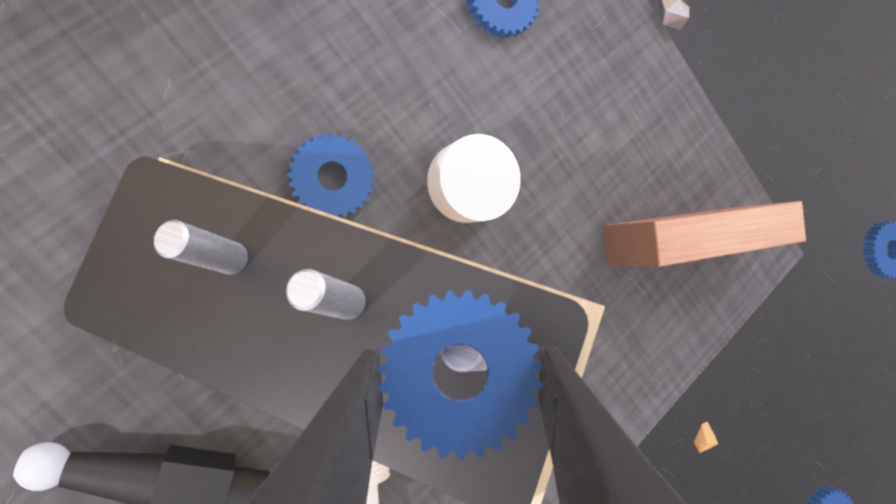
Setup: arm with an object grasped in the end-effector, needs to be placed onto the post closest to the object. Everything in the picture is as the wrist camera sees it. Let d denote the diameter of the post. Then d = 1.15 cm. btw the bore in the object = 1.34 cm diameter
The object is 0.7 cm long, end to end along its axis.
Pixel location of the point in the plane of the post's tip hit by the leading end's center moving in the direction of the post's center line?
(463, 372)
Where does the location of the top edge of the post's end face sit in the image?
(461, 329)
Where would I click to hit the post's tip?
(461, 348)
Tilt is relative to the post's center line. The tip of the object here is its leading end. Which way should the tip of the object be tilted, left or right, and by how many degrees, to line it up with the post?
Right, 11 degrees
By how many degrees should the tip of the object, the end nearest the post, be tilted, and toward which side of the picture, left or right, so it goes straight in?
11° to the right
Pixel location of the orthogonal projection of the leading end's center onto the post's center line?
(458, 348)
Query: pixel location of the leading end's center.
(460, 372)
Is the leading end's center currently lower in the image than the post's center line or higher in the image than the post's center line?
lower
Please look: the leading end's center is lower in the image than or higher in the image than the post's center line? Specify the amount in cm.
lower, 0.6 cm
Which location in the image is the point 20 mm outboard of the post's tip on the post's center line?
(444, 345)
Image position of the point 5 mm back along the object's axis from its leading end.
(460, 372)
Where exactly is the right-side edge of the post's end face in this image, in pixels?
(480, 348)
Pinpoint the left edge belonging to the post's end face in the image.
(443, 348)
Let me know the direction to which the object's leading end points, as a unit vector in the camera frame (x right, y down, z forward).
[0.01, 0.22, 0.98]
